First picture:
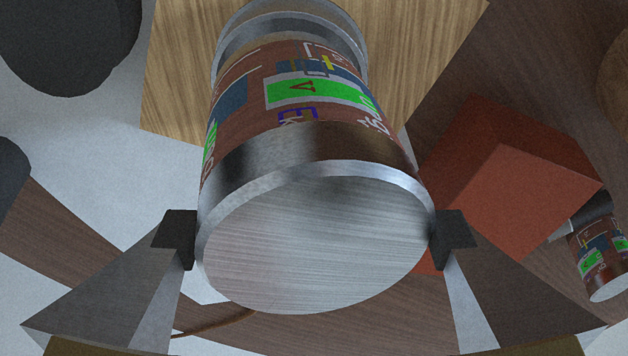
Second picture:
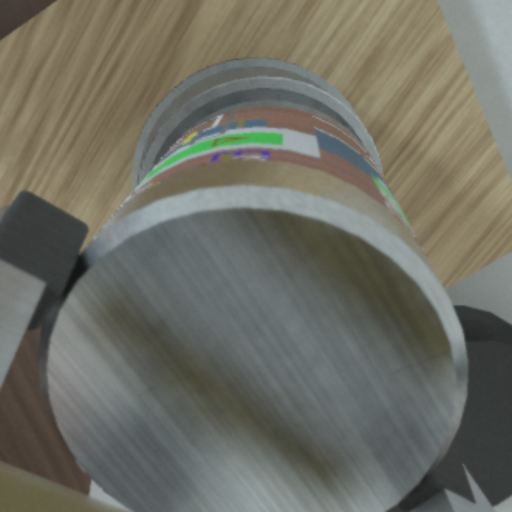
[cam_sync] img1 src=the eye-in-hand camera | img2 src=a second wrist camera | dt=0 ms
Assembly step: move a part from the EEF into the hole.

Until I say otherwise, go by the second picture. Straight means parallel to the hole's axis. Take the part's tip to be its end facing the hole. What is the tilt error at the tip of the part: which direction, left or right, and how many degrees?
Right, 8.4°
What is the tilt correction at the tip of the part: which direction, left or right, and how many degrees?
Left, 8.4°
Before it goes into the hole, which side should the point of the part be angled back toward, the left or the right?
It should be angled back toward the left.
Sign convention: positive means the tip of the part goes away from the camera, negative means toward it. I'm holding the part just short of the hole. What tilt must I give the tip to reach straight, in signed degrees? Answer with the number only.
-5.6
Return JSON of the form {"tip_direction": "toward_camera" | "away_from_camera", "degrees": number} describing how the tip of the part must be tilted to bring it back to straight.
{"tip_direction": "toward_camera", "degrees": 5.6}
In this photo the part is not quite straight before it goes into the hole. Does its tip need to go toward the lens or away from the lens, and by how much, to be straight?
Toward the lens, 5.6°
